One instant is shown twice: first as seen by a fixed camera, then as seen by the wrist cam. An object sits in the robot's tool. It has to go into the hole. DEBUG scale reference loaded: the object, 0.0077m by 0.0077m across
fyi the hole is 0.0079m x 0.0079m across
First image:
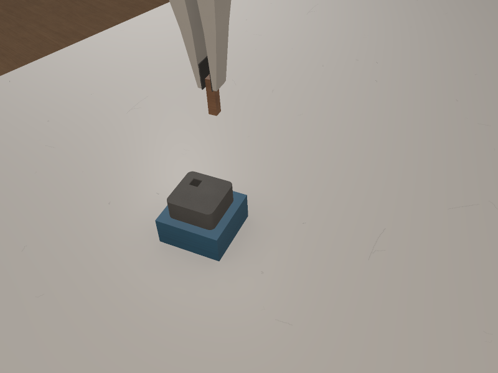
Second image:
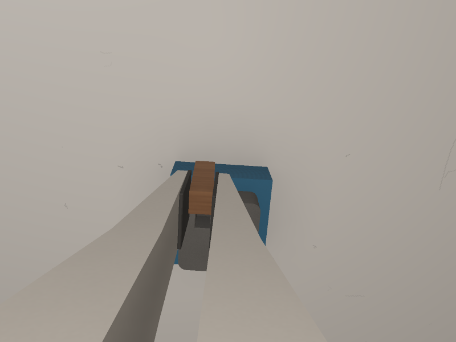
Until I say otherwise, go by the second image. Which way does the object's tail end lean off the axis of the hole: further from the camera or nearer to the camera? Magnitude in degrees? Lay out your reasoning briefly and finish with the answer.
If it were straight, the object would be seen about 18° from end-on
It's seen about 18° from end-on
Its tail end leans 18 - 18 = 0°
Answer: 0°
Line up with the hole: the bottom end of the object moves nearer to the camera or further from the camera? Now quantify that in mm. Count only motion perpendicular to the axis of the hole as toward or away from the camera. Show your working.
The second image: tip at (204,170), hole at (202,221)
The first image: tip at (214,112), hole at (195,182)
Let g be the gap along the axis, d the offset away from the second image's camera, and s the offset to the right in the second image
s ≈ -1.5 mm
In the second image it looks -20.2 mm out along the axis: 0.42 g + 0.91 d + 0.01 s = -20.2
In the first image it looks 56.1 mm out along the axis: 0.75 g - 0.53 d - 0.4 s = 56.1
Solving: g = 44.0 mm, d = -42.5 mm
Answer: further, 42.5 mm
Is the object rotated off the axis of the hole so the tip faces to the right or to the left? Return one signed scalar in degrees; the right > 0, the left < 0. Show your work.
Tip at (204,170)
30 mm back along its center line: (201,198)
If it were straight, that would be at (201,198)
The difference has a component of 0.0 px to the left
At about 3.07 px/mm, that's 0.0 / 3.07 = 0.0 mm
Its tail end leans asin(0.0 / 30) = 0° that way
Answer: 0
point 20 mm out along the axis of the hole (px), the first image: (192,164)
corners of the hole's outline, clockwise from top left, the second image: (195,214), (210,215), (209,228), (195,227)
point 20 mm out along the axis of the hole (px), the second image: (201,239)
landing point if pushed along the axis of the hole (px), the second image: (207,144)
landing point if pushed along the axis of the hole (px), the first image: (218,153)
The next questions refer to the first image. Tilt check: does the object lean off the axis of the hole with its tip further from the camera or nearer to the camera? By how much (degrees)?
0°
